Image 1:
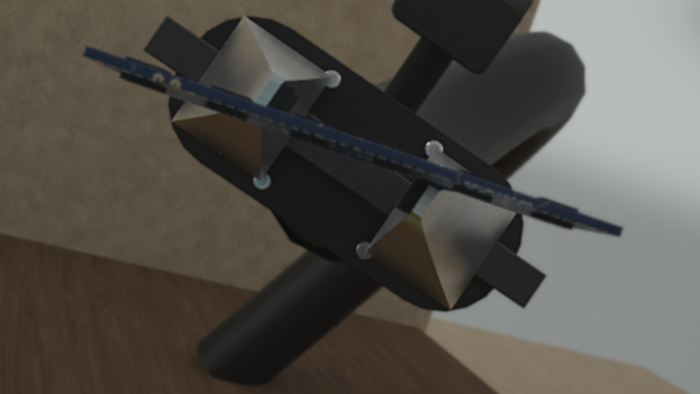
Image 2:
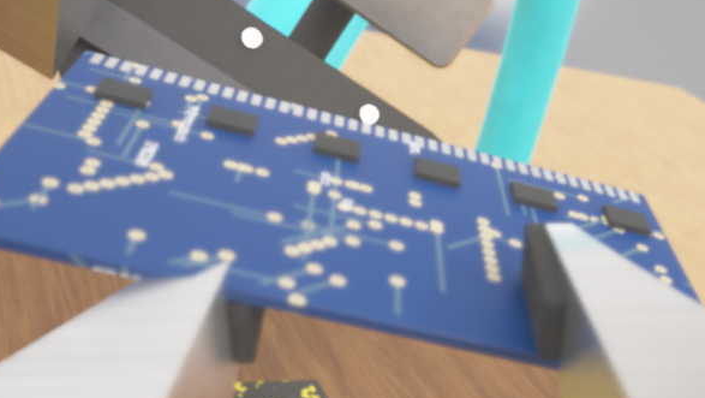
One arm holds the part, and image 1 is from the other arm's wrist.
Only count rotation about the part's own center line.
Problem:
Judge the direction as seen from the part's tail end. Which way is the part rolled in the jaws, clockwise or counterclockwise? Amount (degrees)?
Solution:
Clockwise, 16°
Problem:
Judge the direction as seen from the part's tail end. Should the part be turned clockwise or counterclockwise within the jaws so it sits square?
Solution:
Counterclockwise
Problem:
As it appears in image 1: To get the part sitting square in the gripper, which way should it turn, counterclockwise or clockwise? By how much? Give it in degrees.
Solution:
Clockwise, 16°
